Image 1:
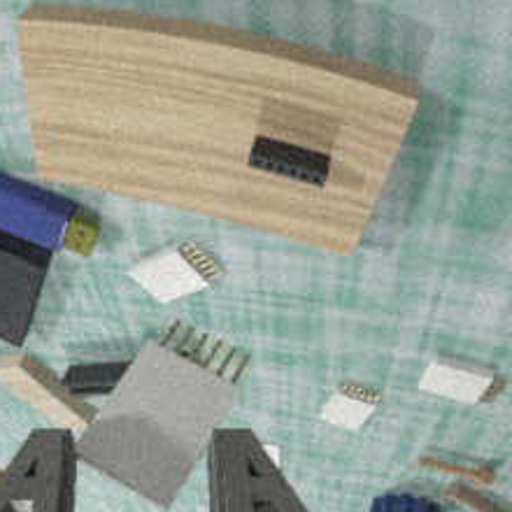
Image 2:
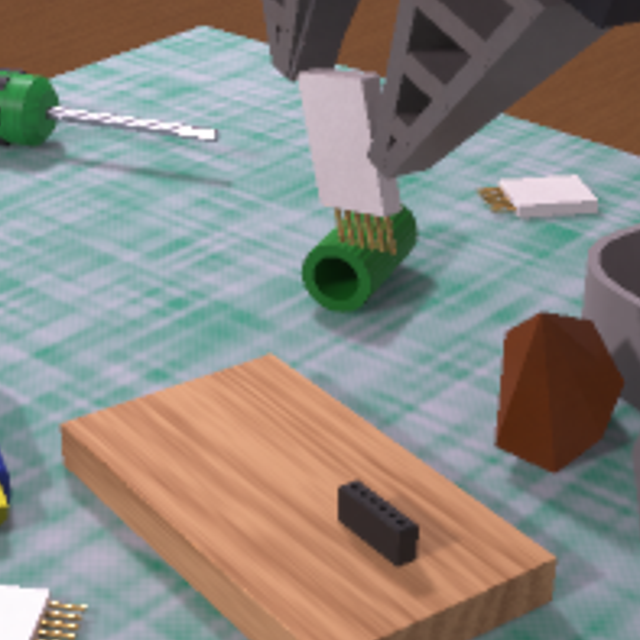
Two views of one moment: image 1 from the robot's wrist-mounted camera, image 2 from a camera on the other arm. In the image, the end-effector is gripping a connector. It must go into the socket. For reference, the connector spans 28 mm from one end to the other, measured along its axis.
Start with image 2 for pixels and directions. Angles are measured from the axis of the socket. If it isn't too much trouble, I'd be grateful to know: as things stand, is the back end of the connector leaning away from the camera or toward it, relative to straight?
Away

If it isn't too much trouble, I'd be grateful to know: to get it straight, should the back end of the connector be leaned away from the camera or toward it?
Toward

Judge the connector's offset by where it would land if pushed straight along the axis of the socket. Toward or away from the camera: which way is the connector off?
Away from the camera

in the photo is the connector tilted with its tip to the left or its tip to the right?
right

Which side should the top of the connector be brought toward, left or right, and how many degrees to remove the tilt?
Right, 11°

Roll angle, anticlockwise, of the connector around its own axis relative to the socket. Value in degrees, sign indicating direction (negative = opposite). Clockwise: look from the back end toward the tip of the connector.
1

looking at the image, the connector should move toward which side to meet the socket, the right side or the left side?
the right side
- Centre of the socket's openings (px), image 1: [287, 170]
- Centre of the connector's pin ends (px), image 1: [213, 338]
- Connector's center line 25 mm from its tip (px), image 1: [130, 465]
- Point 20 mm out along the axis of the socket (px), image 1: [271, 232]
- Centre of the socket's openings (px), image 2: [378, 504]
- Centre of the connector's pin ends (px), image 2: [367, 247]
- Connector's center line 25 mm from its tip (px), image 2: [340, 93]
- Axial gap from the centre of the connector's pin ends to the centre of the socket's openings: 46 mm
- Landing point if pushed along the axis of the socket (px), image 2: [358, 493]
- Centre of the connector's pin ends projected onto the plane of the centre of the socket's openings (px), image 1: [265, 168]
